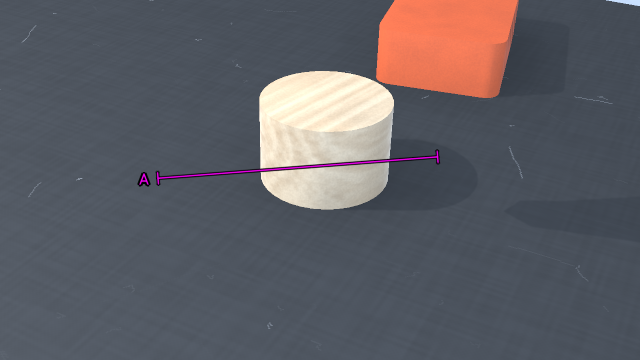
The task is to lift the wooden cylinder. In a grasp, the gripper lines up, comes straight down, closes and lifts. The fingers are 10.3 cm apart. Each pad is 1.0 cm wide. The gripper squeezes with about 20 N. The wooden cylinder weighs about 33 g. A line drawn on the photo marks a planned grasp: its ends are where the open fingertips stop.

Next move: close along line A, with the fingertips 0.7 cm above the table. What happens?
It's held firmly, and lifts cleanly.
